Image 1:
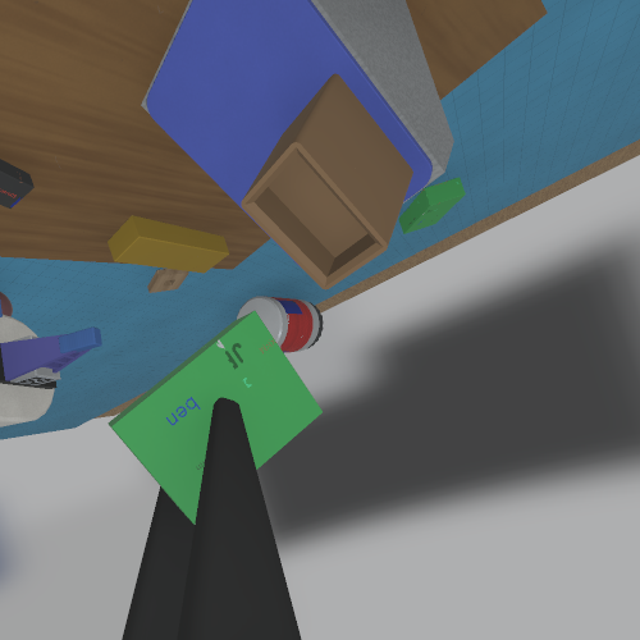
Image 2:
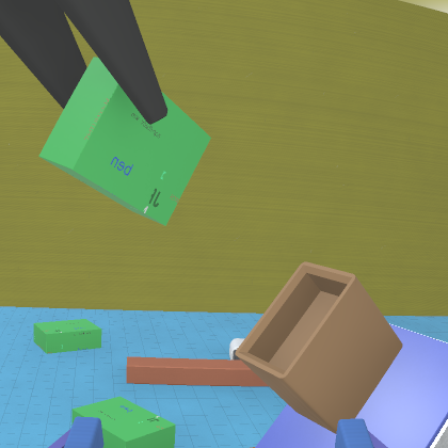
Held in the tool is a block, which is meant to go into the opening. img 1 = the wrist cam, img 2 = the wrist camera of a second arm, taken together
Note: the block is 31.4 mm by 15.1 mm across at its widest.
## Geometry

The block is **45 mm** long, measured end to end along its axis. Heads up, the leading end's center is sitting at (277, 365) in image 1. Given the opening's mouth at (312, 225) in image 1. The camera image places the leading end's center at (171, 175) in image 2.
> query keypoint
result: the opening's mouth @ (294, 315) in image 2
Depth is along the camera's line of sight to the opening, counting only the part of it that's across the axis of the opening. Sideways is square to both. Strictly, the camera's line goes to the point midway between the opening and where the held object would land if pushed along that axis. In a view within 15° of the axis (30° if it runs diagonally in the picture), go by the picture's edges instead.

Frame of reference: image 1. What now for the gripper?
Swing the block's tail end 24.6° to the right and 15.9° toward the viewer, pivoting on its leading end. Shift the block 8.0 mm to the left and 7.5 mm away from the viewer. Then slide it straight in.
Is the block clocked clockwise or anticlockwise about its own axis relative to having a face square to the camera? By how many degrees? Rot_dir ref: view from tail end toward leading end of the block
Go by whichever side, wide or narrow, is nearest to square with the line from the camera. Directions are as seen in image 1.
clockwise, 12.5°
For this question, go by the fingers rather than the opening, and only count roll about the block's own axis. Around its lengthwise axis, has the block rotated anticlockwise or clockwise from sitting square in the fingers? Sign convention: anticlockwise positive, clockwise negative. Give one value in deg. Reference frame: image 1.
-19.0
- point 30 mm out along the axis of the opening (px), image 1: (285, 282)
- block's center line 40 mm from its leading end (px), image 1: (163, 461)
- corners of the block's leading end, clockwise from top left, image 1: (234, 320), (255, 310), (323, 411), (296, 410)
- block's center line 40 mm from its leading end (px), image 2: (93, 117)
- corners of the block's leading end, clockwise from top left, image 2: (176, 127), (211, 137), (166, 226), (132, 211)
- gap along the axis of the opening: 67.6 mm
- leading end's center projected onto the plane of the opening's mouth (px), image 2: (283, 300)
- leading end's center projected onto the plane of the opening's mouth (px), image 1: (342, 215)
